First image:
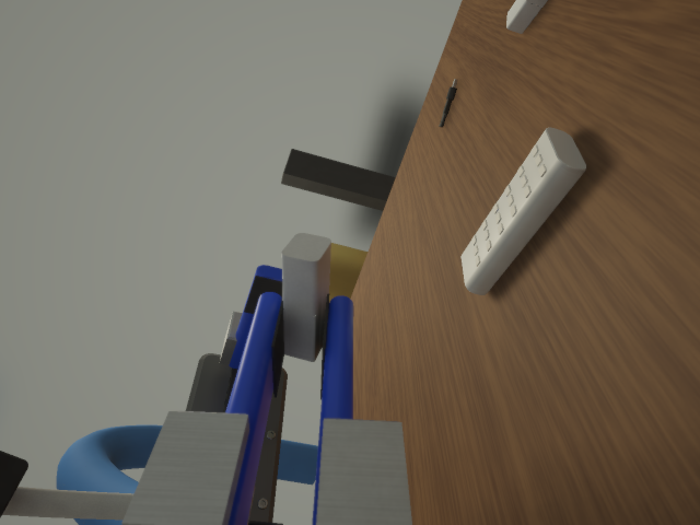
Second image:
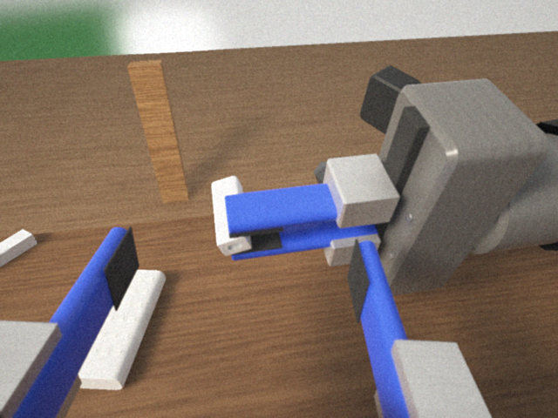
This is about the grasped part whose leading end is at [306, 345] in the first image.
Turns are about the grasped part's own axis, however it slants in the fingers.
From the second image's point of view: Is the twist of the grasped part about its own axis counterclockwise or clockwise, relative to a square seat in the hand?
counterclockwise

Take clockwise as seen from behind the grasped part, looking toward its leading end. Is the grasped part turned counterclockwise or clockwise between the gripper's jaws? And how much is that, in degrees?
16 degrees clockwise

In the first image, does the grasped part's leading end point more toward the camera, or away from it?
away

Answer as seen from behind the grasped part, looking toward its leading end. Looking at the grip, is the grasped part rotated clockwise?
yes

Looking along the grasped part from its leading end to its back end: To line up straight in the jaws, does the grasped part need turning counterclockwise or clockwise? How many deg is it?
16 degrees clockwise
